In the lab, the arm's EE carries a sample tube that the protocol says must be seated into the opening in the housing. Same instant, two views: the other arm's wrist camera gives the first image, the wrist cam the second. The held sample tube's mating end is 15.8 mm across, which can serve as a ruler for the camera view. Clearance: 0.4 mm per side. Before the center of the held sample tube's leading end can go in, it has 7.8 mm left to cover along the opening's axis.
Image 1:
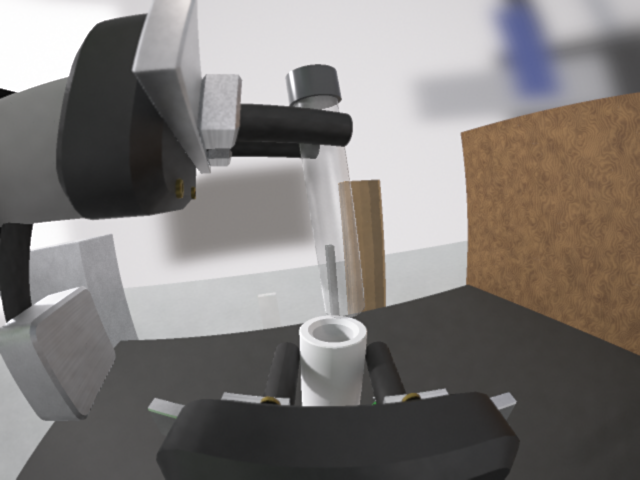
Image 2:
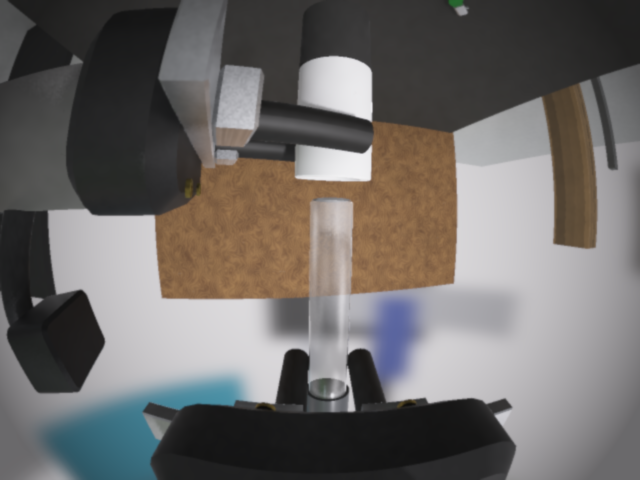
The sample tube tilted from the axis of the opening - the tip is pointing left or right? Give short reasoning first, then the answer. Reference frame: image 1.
Tip at (345, 309)
50 mm back along its center line: (327, 180)
If it were straight, that would be at (348, 179)
The difference has a component of 20.7 px left
At about 2.81 px/mm, that's 20.7 / 2.81 = 7.4 mm
Its back end leans asin(7.4 / 50) = 9° that way, so its tip points right
So: right

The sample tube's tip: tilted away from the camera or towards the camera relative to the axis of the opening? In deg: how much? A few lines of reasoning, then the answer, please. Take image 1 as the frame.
If it were straight, the sample tube would be seen about 66° from end-on
It's seen about 62° from end-on
Its back end leans 66 - 62 = 4° towards the camera, so its tip points away from the camera
So: 4° away

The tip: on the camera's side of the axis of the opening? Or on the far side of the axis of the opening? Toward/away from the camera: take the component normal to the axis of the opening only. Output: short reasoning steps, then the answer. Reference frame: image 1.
Image 1: tip at (345, 309), opening at (333, 329)
Image 2: tip at (331, 200), opening at (332, 178)
Let g be the gap along the axis, d the offset away from image 1's camera, and s the offset to the right in image 1
s ≈ 4.4 mm
In image 1 it looks 7.9 mm out along the axis: 0.88 g + 0.48 d - 0.01 s = 7.9
In image 2 it looks -0.1 mm across the axis (right is positive): 0.87 d - 0.49 s = -0.1
Solving: g = 7.7 mm, d = 2.4 mm
So: far side
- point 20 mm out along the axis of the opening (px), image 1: (334, 282)
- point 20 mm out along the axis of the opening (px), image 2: (330, 234)
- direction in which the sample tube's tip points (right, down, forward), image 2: [0.01, -1.00, -0.02]
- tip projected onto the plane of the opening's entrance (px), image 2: (332, 179)
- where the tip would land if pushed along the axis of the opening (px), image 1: (344, 327)

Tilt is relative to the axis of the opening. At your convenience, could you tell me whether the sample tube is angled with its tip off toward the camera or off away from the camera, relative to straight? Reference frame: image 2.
Away

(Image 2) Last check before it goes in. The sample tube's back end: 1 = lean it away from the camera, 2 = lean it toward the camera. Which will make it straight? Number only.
1
